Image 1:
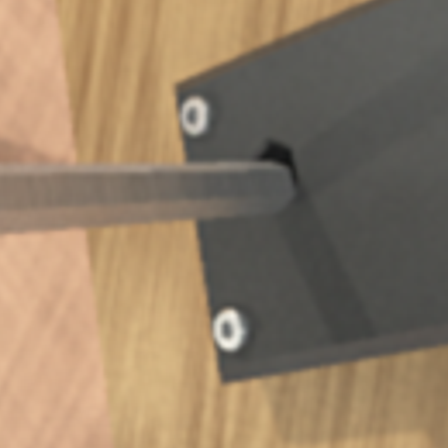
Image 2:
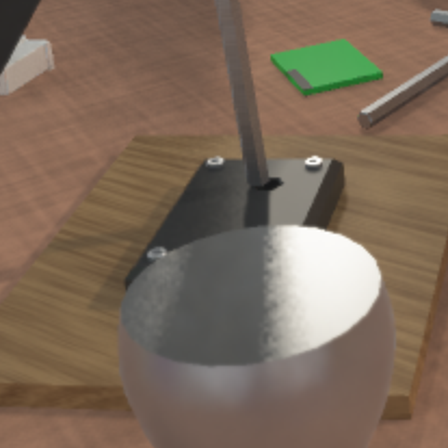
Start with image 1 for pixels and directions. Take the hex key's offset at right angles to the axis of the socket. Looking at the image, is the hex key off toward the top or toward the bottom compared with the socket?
It's off toward the bottom of the image.

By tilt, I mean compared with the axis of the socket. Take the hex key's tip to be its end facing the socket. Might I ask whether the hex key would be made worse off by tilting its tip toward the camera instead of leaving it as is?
No

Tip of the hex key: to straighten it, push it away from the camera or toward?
Toward

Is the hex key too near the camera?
Yes

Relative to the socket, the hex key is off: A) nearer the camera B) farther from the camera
A

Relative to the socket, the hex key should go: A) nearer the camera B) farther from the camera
B
